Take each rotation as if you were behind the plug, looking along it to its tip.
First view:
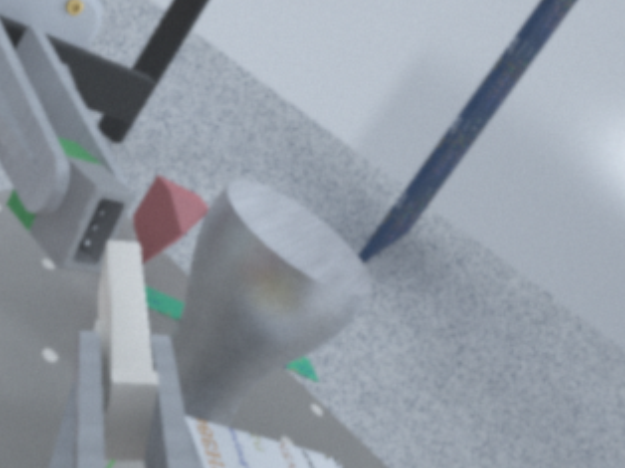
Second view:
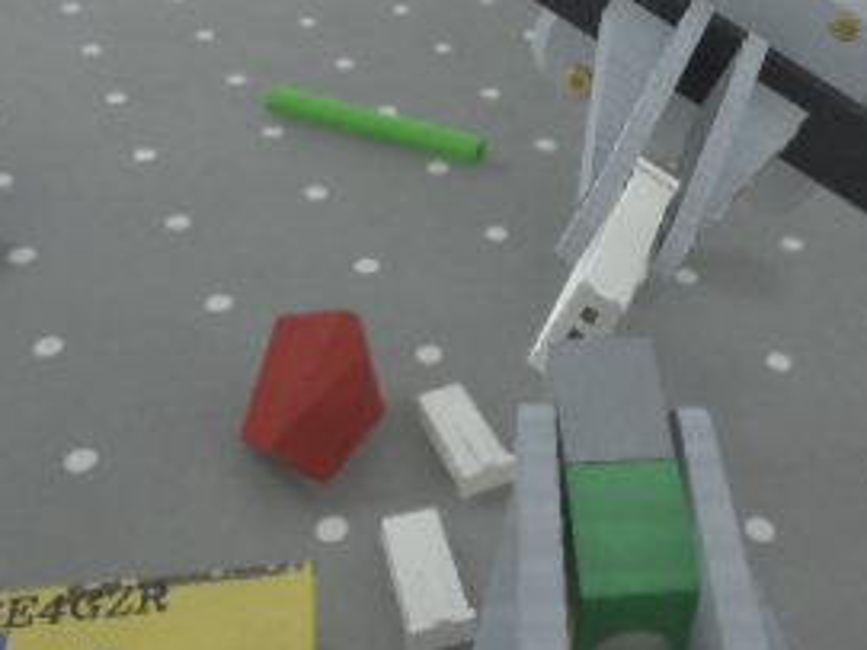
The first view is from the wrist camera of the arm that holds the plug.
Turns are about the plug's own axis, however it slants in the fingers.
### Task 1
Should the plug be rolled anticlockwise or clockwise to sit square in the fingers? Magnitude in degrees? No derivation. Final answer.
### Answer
0°

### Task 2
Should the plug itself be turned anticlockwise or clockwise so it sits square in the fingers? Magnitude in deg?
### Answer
0°
